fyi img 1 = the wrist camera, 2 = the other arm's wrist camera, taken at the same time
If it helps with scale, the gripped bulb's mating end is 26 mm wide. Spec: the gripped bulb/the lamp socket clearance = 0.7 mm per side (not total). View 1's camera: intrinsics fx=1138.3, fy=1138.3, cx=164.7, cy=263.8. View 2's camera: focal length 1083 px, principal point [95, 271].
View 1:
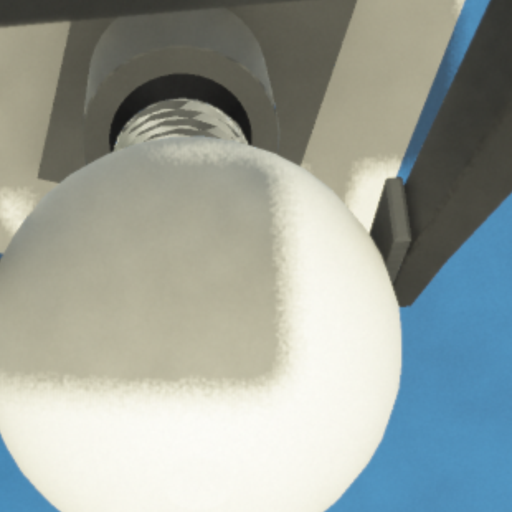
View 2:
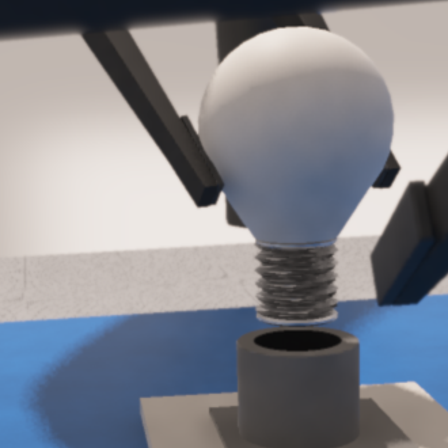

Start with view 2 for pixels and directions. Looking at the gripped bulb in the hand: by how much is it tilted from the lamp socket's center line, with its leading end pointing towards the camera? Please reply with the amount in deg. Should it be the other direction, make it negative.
0
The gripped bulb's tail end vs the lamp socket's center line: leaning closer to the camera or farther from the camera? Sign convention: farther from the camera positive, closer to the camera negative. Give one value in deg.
0
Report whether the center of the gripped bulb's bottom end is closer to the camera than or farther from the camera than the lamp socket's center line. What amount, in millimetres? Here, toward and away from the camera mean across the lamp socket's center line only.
0.5 mm closer
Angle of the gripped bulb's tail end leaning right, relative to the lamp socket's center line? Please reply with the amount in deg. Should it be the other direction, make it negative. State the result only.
0
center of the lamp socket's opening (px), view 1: [180, 140]
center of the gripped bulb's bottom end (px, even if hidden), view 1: [180, 159]
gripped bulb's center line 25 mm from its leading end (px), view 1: [184, 224]
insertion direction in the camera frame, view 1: [-0.01, -0.51, 0.86]
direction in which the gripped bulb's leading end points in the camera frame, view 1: [-0.01, -0.52, 0.86]
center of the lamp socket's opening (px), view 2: [297, 340]
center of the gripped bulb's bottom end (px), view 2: [296, 318]
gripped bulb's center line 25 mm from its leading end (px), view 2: [295, 239]
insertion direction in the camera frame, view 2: [0.05, 0.98, 0.19]
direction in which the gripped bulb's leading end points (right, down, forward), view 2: [0.05, 0.98, 0.19]
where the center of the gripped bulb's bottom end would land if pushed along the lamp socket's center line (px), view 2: [297, 340]
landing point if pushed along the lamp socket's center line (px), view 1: [179, 142]
